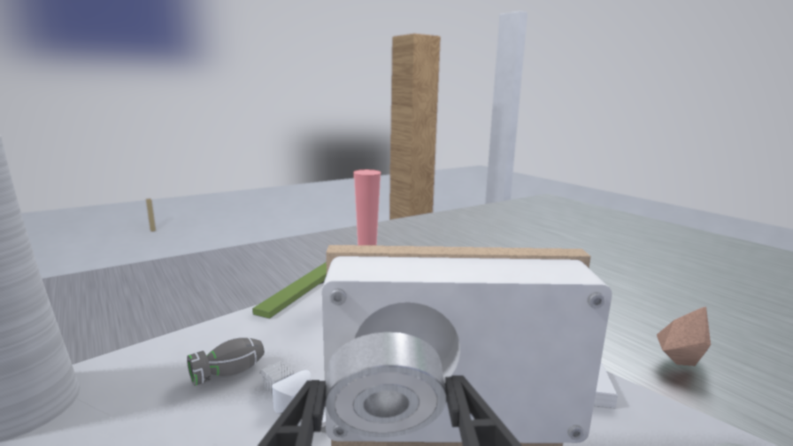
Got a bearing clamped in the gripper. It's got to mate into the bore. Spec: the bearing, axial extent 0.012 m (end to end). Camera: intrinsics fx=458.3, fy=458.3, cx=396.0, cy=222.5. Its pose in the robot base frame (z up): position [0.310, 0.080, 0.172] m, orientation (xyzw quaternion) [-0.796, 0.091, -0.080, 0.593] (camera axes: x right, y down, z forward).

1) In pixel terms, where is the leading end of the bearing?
(384, 370)

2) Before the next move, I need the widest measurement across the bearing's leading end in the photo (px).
114 px

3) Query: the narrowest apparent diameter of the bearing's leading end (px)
71 px

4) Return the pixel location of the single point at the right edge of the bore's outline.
(460, 350)

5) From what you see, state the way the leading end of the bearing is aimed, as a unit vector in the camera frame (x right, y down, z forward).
[-0.06, -0.58, 0.81]

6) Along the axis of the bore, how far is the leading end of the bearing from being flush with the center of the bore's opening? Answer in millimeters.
12.0 mm

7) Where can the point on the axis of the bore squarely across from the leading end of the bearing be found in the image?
(407, 371)

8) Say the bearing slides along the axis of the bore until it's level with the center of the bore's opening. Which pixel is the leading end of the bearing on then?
(385, 350)

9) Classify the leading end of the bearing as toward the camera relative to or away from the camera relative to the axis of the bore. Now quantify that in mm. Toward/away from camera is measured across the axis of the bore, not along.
Toward, 0.4 mm

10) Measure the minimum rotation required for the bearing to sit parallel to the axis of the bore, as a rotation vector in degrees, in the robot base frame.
[-18, 4, -3]

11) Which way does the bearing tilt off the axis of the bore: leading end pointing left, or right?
Left

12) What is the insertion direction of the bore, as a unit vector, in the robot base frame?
[0.23, 0.97, 0.00]

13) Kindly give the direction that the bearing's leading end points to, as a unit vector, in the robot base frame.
[0.16, 0.93, 0.32]

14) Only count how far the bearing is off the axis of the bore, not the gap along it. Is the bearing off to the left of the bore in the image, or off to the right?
It's off to the left.

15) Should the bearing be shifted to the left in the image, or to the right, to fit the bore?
It should be shifted to the right.

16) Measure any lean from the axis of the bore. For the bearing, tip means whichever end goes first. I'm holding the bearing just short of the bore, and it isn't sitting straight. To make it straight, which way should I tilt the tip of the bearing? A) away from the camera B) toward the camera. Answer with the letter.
A

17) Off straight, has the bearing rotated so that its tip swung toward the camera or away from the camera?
Toward the camera

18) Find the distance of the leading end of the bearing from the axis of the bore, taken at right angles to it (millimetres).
7.4 mm
